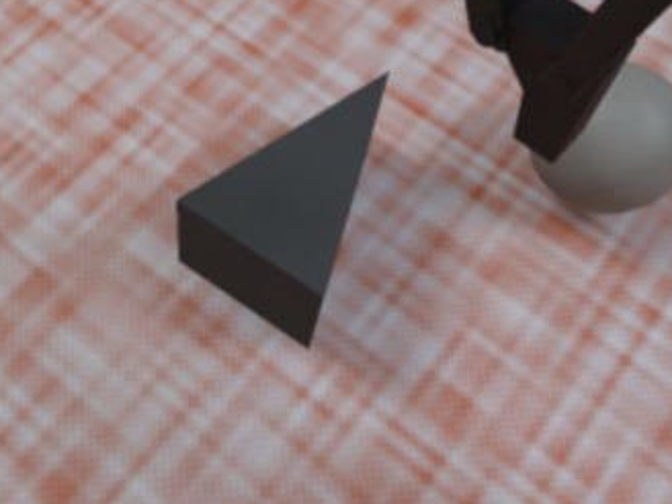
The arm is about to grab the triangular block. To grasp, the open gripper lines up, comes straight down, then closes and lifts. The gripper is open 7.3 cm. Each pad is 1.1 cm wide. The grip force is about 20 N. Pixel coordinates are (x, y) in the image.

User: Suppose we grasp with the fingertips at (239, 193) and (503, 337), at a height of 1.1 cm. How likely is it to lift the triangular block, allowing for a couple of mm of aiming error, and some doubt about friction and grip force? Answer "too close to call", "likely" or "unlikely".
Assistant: too close to call
